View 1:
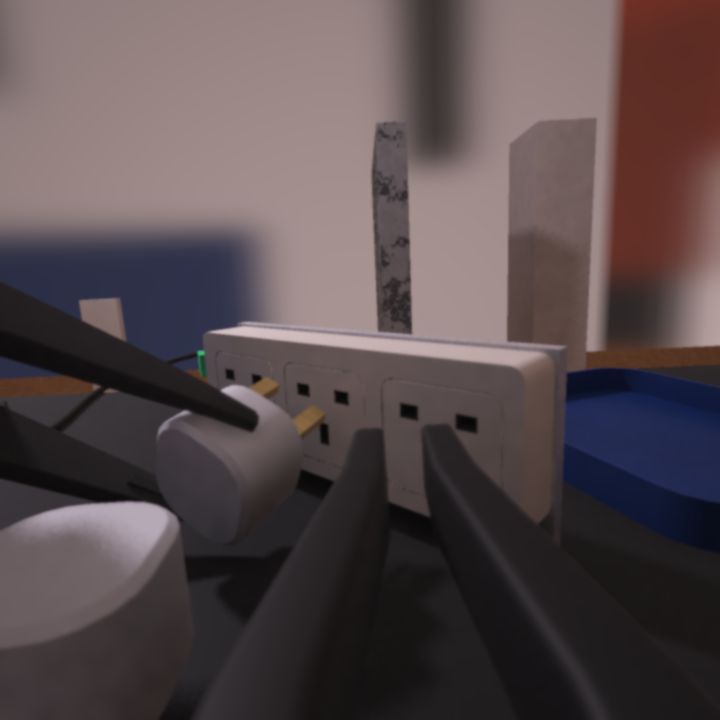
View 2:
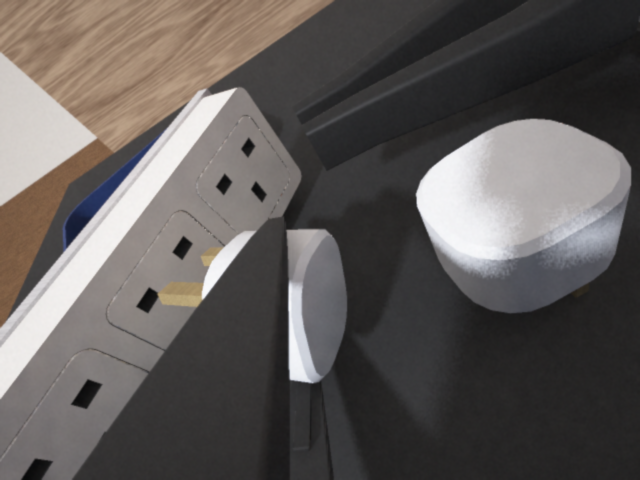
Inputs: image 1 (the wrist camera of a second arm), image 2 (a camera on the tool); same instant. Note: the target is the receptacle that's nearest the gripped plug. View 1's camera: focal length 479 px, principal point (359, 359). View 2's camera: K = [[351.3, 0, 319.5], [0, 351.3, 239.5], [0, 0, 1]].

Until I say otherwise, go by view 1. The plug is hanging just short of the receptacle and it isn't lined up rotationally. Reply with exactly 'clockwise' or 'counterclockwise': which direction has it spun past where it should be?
clockwise
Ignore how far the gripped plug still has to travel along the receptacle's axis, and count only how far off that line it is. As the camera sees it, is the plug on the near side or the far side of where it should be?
the far side
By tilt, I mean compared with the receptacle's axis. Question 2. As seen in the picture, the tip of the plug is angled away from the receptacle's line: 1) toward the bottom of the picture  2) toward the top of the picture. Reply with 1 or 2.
2
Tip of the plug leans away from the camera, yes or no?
Yes
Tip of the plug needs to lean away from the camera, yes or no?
No
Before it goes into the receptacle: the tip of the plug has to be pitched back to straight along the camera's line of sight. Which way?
Toward the lens
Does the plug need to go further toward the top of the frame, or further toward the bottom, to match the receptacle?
Further toward the bottom
